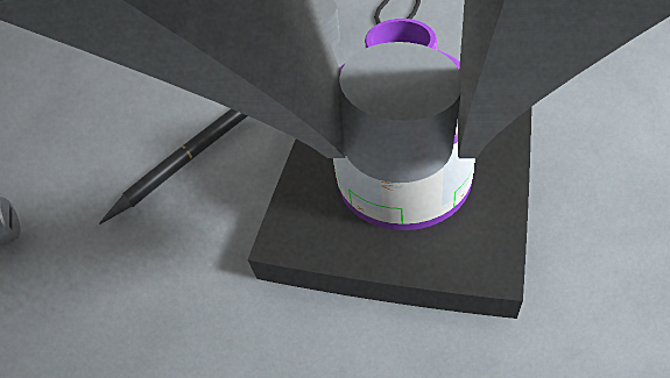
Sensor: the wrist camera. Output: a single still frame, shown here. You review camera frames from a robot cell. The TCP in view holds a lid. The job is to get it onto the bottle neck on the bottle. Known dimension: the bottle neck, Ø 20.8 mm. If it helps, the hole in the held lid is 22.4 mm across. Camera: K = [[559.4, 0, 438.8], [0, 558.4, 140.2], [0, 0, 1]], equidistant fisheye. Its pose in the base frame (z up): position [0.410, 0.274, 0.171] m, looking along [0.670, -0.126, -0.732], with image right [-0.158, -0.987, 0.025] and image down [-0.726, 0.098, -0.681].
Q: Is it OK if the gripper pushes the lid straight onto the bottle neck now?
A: Not yet. Swing the lid's top 3.5° left, pivoting on its bottom. Move the lid 0.15 cm right and 4.14 cm away from the camera. Then push it straight on.
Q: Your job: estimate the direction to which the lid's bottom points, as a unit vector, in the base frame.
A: [-0.01, 0.06, -1.00]
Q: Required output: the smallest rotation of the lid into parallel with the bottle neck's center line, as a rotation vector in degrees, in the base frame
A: [-4, -1, 0]
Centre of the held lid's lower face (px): [398, 141]
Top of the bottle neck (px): [400, 37]
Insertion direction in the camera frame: [-0.03, 0.68, 0.73]
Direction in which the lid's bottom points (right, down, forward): [-0.09, 0.69, 0.71]
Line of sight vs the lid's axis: 44.0°
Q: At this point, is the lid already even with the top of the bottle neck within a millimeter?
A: Yes
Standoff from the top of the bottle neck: 0.10 cm
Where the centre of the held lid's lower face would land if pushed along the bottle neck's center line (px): [398, 143]
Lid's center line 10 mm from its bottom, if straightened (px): [397, 110]
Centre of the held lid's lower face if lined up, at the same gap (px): [400, 35]
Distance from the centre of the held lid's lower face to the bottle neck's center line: 4.14 cm
